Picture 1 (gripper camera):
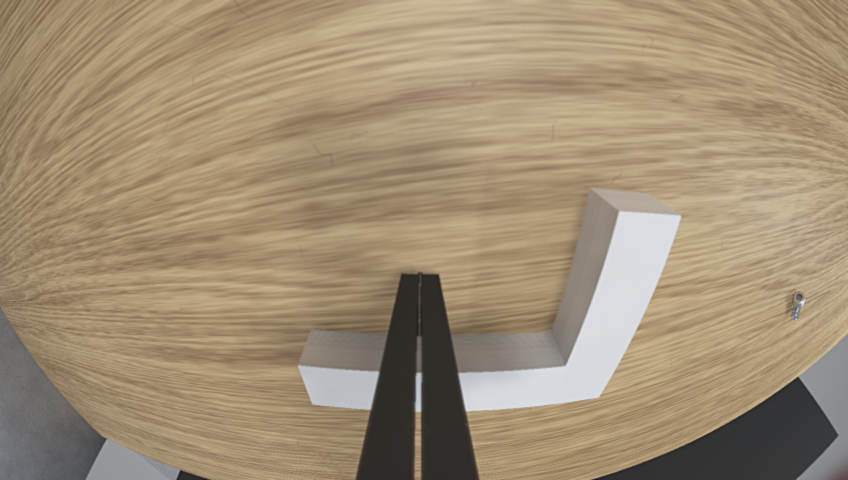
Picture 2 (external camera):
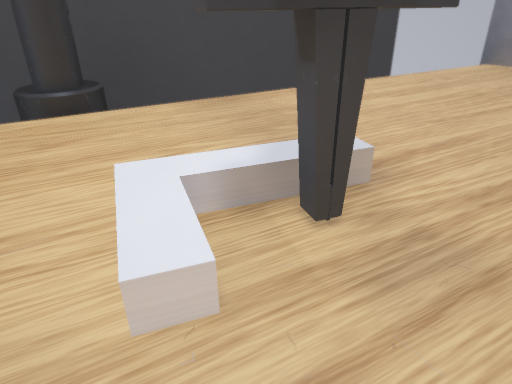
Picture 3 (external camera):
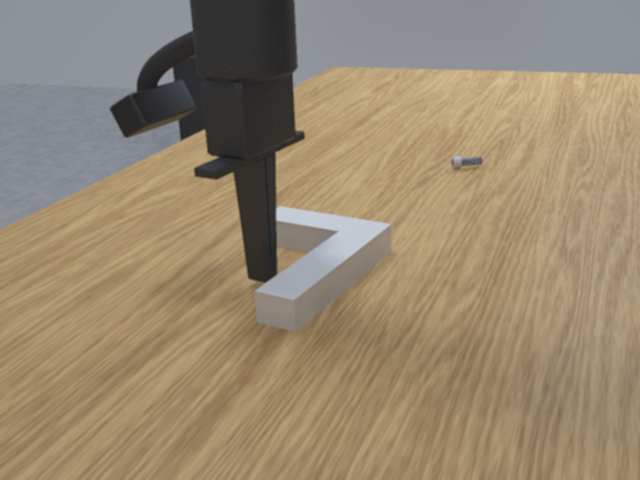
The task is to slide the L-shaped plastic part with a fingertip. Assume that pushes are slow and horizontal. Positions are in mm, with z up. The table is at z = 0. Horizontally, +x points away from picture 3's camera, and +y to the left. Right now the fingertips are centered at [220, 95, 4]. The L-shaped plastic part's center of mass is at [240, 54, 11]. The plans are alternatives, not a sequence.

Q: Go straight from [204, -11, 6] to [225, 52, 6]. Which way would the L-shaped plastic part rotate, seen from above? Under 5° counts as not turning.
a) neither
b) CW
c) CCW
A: b

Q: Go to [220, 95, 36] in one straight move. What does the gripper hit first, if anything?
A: Nothing

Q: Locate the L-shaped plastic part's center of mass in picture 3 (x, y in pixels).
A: [322, 255]

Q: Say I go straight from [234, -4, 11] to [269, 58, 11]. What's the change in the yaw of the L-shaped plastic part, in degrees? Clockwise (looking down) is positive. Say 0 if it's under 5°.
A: -32

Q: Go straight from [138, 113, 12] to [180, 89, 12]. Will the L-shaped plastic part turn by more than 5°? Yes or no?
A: No

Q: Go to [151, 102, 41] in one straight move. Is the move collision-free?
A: Yes

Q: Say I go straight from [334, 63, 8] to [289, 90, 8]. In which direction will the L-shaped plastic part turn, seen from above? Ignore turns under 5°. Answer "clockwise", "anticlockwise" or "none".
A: anticlockwise

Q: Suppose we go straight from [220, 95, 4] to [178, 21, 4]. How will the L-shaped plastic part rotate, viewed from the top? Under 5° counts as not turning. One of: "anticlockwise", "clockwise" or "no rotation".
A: anticlockwise

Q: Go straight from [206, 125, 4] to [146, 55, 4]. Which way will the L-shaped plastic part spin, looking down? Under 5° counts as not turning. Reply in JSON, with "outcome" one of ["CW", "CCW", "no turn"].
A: {"outcome": "CCW"}

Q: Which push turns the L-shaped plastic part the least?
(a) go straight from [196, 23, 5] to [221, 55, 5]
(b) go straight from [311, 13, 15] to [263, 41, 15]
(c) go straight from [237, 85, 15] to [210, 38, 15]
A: (b)
